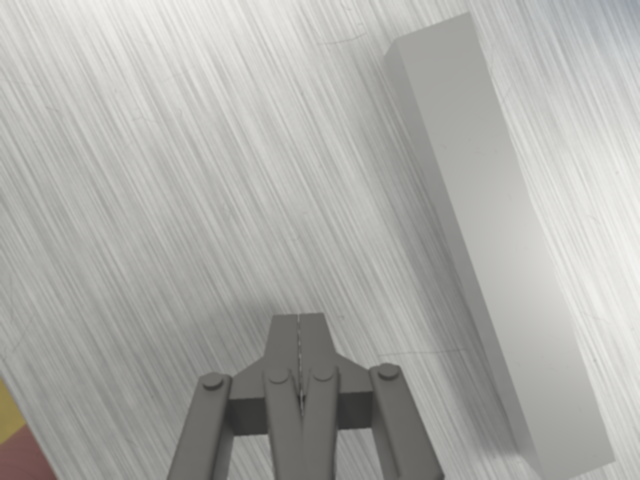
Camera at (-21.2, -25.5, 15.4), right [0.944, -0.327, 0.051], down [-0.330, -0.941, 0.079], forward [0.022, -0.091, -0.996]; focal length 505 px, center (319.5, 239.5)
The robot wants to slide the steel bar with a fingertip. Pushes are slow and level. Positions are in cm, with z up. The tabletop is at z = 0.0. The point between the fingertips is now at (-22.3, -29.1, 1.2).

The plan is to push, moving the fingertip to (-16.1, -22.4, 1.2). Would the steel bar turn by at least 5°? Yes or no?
Yes

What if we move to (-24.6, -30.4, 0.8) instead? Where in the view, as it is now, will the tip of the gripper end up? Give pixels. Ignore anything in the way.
(238, 397)
